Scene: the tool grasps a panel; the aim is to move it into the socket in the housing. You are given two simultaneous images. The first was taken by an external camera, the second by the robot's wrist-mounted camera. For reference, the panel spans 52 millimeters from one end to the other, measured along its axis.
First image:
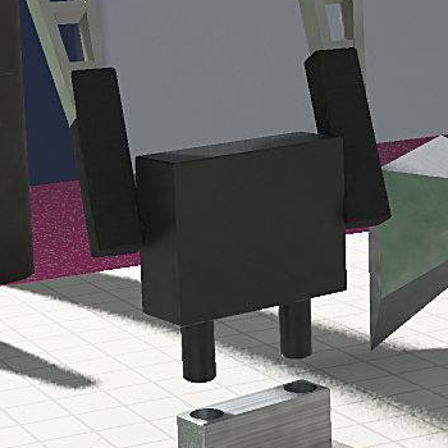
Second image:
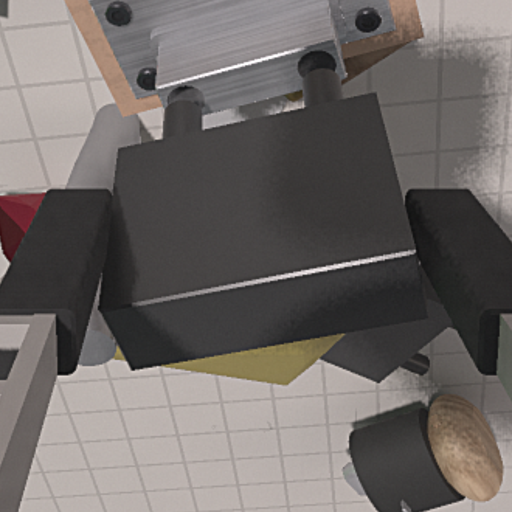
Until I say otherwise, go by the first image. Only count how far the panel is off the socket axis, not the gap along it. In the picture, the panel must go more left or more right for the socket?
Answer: More right
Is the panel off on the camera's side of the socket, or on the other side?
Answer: the other side
